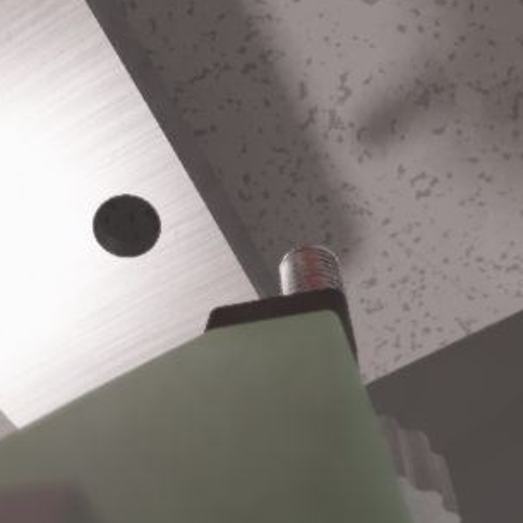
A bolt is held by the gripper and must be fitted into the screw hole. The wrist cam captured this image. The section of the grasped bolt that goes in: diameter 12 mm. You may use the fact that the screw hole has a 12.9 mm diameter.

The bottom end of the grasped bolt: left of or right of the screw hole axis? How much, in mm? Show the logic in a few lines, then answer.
Tip at (310, 270), screw hole at (126, 226)
Gap along the axis ≈ 0.6 mm
Pushed straight in, it lands at (310, 269)
Its miss has a component of 185.2 px right
Scale that way ≈ 5.4 px/mm
Offset = 185.2 / 5.4 = 34.3 mm
Final answer: 34.3 mm right
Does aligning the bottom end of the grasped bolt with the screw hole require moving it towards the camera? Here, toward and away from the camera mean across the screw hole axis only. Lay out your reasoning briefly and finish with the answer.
Tip at (310, 270), screw hole at (126, 226)
Gap along the axis ≈ 0.6 mm
Pushed straight in, it lands at (310, 269)
Its miss has a component of 46.0 px away from the camera
Scale that way ≈ 4.84 px/mm
Offset = 46.0 / 4.84 = 9.5 mm
Final answer: yes
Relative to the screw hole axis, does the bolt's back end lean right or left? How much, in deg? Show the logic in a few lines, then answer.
Tip at (310, 270)
10 mm back along its center line: (313, 297)
If it were straight, that would be at (317, 296)
The difference has a component of 4.2 px left
At about 5.58 px/mm, that's 4.2 / 5.58 = 0.8 mm
Its back end leans asin(0.8 / 10) = 5° that way, so its tip points right
Final answer: 5° left
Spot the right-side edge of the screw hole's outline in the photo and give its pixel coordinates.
(161, 225)
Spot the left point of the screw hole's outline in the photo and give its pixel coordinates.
(91, 228)
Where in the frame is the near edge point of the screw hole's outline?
(124, 194)
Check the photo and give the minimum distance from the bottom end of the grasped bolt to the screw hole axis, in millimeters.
35.6
